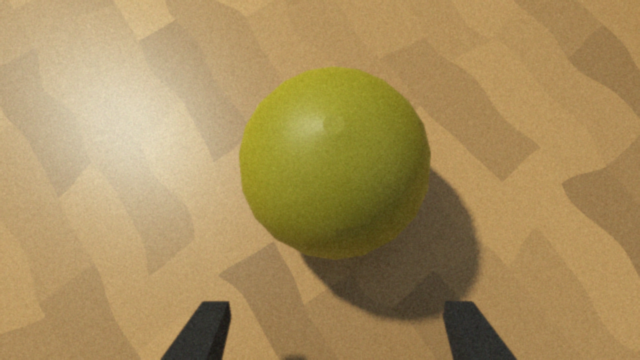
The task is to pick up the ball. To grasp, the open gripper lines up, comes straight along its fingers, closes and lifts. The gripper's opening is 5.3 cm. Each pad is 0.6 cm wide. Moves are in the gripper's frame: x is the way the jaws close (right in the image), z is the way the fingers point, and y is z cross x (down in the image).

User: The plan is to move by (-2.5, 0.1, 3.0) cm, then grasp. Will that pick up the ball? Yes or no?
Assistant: No
